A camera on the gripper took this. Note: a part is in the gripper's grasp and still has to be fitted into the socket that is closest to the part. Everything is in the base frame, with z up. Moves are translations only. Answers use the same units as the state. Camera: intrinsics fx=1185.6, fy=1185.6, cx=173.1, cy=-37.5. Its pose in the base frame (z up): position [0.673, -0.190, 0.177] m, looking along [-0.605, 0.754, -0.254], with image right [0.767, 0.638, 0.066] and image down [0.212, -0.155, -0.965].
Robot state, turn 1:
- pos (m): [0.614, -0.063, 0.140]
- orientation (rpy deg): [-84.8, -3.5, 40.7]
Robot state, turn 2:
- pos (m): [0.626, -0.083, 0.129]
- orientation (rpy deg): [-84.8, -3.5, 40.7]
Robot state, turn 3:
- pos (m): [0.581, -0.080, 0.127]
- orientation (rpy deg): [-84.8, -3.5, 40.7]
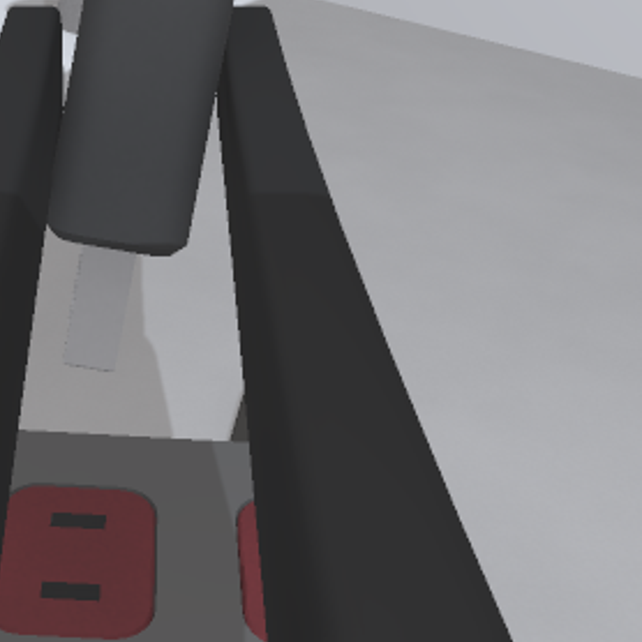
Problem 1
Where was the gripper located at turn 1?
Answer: [0.614, -0.063, 0.140]
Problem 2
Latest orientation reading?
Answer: [-84.8, -3.5, 40.7]
